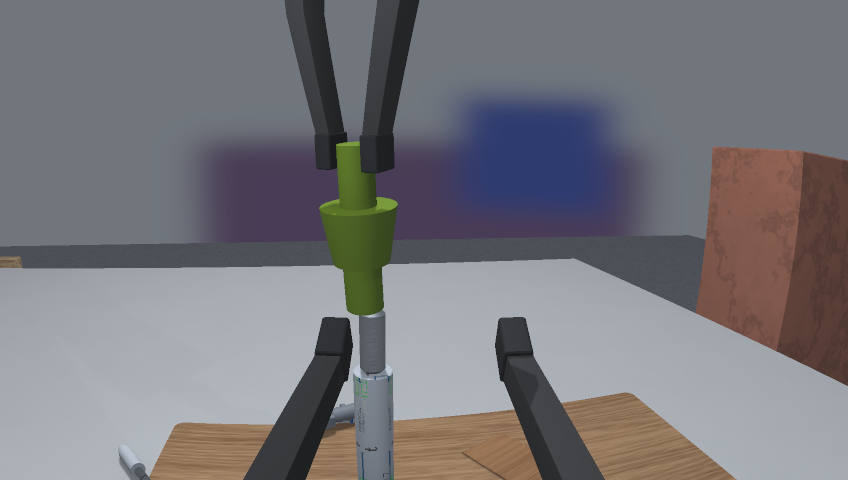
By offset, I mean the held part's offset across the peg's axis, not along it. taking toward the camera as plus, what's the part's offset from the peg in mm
+17.7 mm
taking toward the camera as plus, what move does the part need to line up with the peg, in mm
-17.7 mm
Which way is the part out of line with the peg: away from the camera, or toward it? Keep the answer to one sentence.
It is out of line toward the camera.
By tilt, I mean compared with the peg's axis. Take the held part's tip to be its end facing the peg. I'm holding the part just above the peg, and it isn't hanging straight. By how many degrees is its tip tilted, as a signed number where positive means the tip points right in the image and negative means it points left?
3°
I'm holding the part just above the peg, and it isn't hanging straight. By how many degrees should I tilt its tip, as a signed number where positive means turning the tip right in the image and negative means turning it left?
-3°
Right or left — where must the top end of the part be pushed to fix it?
It must be pushed to the right.
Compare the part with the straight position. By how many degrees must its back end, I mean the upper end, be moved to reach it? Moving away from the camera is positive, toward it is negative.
+8°
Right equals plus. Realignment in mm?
3.4 mm
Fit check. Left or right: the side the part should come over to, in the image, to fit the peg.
Right
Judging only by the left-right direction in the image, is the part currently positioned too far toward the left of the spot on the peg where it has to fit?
Yes
